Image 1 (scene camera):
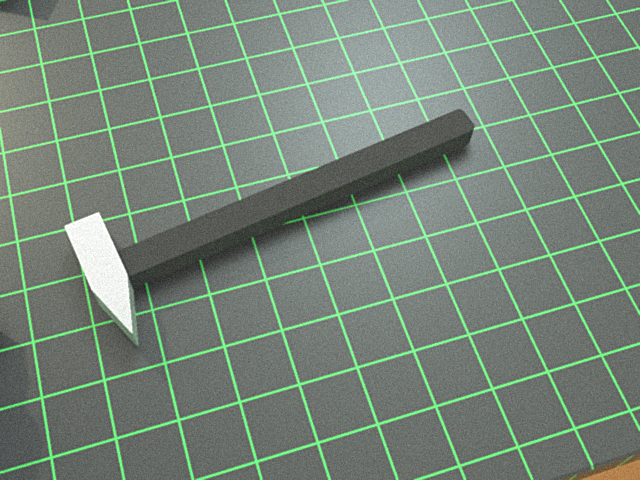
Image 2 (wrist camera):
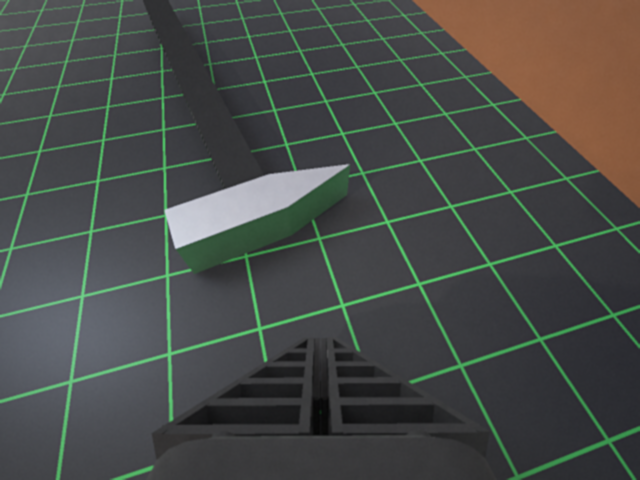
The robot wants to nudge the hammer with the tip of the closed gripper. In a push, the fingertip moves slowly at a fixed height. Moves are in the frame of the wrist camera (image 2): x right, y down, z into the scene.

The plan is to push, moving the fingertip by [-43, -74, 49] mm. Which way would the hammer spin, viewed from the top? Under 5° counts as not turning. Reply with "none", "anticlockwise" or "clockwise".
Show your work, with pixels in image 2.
The push goes from [320, 356] to [237, 178].
In image 2, it goes mostly up.
The center of mass is at [239, 184].
The push's line passes through the center of mass.
Pushing up, through the center of mass, slides it with almost no turn.
Answer: none

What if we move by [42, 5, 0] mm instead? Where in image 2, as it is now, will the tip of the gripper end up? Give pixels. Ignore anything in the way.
[435, 370]
